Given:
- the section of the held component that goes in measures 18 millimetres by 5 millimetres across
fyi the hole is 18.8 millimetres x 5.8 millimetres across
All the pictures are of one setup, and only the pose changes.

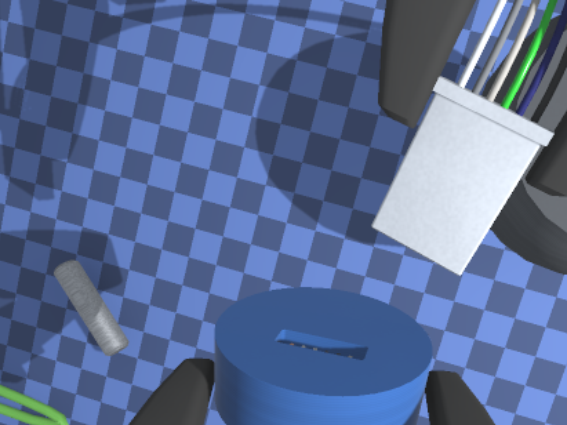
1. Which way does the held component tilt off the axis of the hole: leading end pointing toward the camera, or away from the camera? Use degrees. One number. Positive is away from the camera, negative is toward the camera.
+3
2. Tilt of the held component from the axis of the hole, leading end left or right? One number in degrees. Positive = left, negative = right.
+17
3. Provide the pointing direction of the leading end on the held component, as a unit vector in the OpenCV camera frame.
[-0.37, 0.77, 0.52]

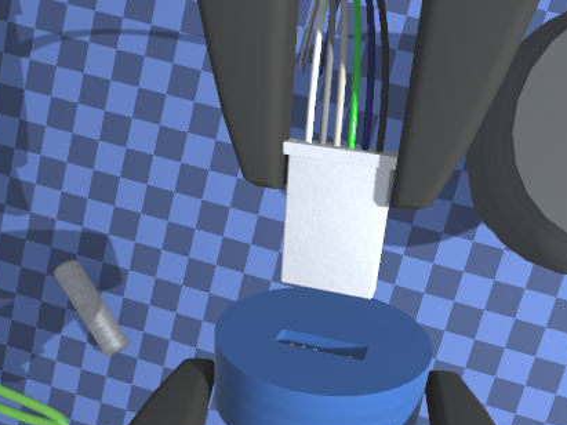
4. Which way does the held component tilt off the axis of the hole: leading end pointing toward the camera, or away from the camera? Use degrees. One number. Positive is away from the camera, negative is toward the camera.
0
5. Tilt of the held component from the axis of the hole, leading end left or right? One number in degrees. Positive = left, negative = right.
0
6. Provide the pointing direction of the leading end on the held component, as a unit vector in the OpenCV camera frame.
[-0.09, 0.87, 0.48]

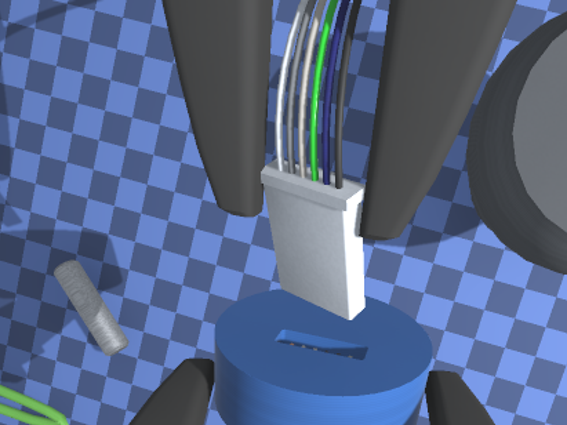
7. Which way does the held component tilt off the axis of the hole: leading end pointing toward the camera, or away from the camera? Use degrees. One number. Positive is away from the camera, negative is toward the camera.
+15
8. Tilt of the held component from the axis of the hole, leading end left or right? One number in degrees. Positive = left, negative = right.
-9
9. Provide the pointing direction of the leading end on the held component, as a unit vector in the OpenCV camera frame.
[0.09, 0.72, 0.68]

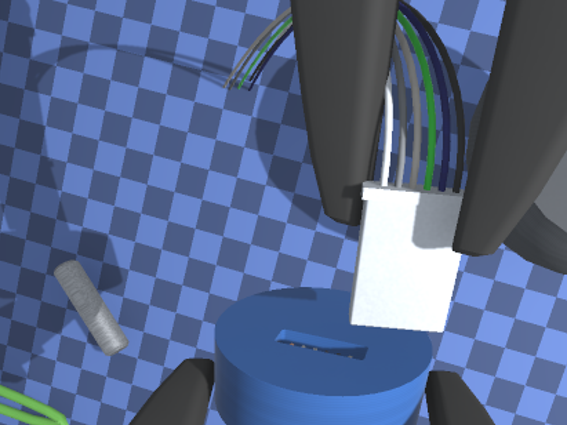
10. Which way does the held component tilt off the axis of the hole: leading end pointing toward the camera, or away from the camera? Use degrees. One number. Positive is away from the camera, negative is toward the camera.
0
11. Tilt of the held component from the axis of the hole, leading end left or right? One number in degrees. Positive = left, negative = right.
0
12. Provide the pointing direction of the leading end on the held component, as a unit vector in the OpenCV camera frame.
[-0.09, 0.87, 0.48]

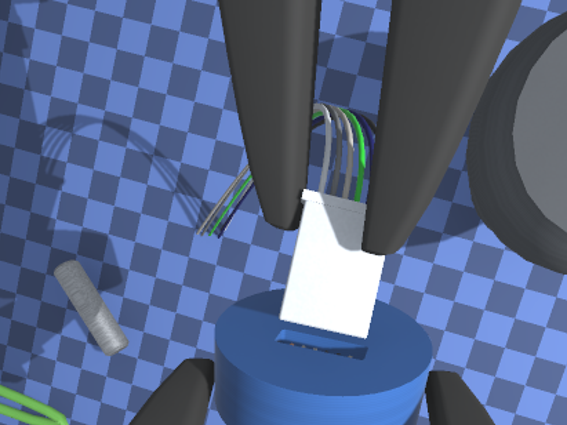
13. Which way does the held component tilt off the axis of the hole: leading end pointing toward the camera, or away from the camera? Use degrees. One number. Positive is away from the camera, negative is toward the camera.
-28
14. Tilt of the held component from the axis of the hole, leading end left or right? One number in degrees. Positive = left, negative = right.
+6
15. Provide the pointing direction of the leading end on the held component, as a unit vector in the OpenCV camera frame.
[-0.22, 0.98, 0.01]

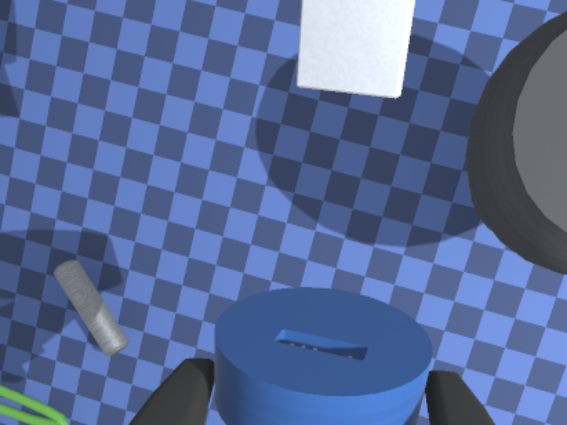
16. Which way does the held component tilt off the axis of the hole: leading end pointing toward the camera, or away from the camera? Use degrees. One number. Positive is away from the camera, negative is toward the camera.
0
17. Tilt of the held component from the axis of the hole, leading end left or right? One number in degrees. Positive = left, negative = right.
0
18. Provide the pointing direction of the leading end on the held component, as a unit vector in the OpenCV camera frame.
[-0.09, 0.87, 0.48]

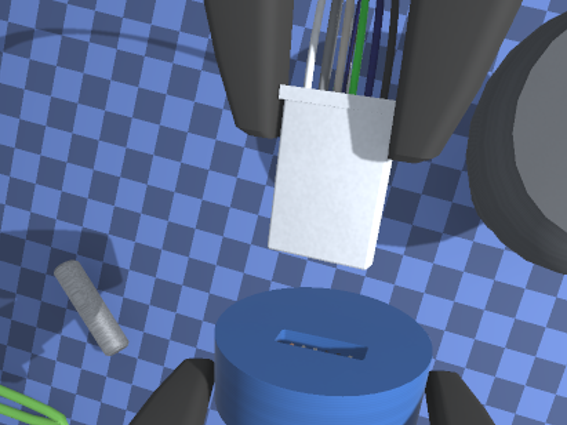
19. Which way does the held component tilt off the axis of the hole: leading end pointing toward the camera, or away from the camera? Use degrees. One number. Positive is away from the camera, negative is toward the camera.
-8
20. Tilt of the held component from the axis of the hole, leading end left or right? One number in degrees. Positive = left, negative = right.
+3
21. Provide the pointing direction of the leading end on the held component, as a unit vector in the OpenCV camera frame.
[-0.15, 0.92, 0.36]

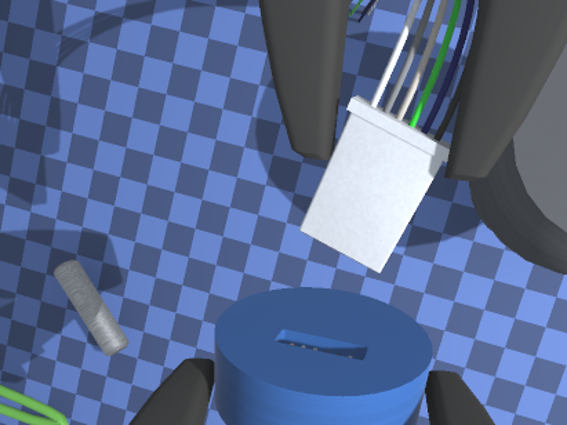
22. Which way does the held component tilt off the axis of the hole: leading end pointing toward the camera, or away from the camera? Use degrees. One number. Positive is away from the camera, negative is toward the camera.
+5
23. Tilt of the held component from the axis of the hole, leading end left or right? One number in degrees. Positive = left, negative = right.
+18
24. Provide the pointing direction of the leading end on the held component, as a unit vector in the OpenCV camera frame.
[-0.39, 0.75, 0.53]
